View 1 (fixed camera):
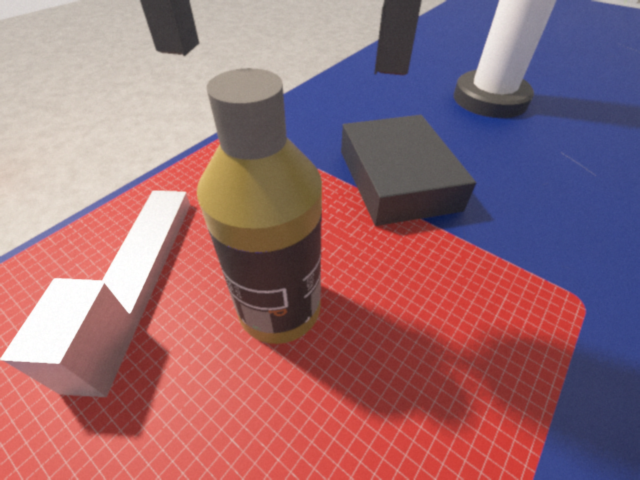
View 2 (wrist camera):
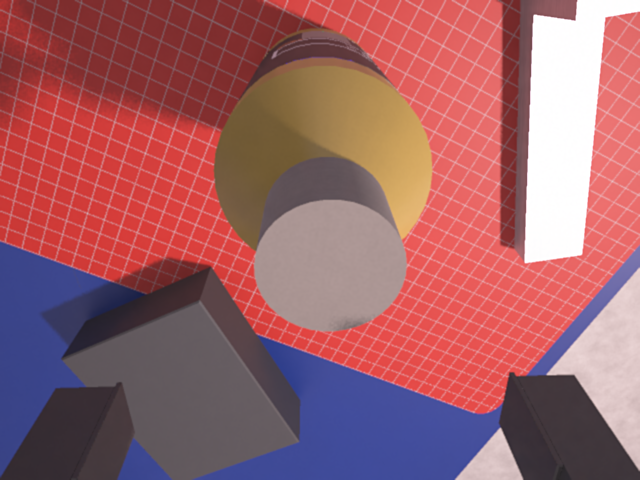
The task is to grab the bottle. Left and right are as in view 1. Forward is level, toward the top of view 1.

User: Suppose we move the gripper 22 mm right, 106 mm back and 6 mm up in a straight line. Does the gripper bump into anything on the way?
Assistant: No.
